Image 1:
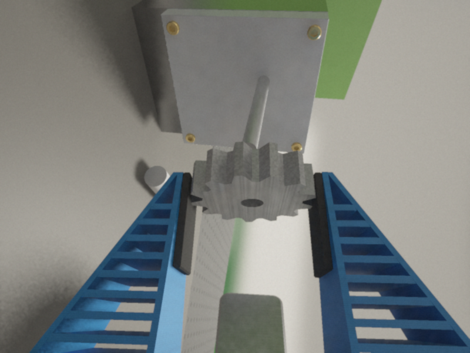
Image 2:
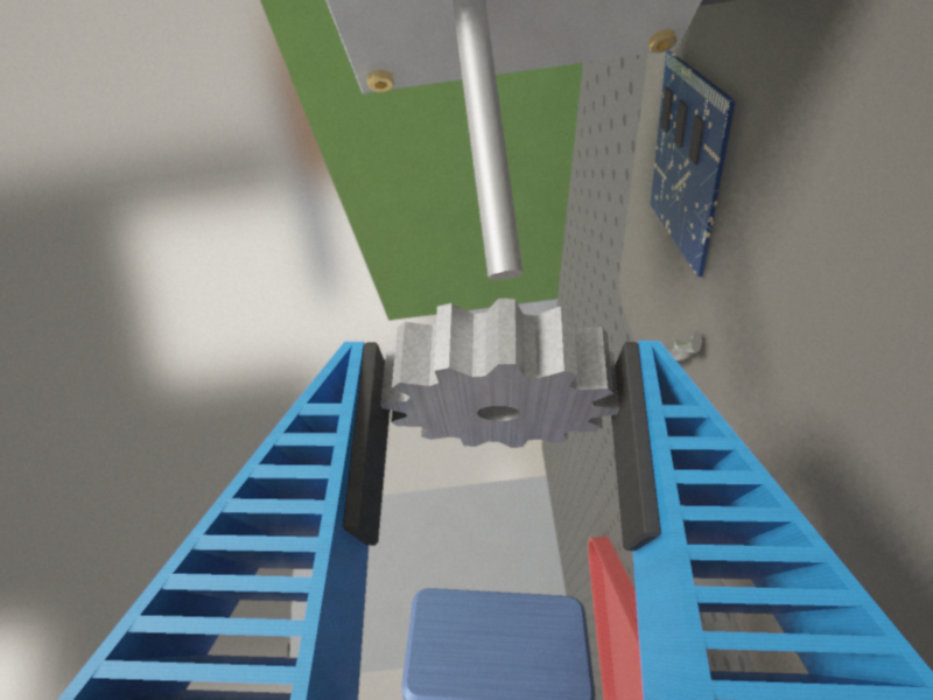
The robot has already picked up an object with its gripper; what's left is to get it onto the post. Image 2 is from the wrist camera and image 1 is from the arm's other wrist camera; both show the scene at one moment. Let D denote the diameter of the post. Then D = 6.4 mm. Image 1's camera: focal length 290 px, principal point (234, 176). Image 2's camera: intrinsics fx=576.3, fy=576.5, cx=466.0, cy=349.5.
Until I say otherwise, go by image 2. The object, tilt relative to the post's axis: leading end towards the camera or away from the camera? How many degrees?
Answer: away, 20 degrees
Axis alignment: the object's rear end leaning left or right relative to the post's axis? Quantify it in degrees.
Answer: left, 6 degrees
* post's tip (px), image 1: (248, 149)
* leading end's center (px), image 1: (252, 173)
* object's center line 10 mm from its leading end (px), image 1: (252, 200)
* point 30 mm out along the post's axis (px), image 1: (235, 208)
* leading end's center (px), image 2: (498, 357)
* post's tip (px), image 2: (505, 275)
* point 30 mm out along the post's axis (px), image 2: (527, 439)
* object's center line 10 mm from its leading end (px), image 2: (498, 409)
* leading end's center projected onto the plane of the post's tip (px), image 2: (488, 278)
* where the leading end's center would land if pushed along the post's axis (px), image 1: (257, 147)
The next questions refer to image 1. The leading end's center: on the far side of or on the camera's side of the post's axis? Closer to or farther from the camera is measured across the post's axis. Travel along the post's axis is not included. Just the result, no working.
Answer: camera's side
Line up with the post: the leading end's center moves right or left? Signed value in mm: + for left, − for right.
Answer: +3.0
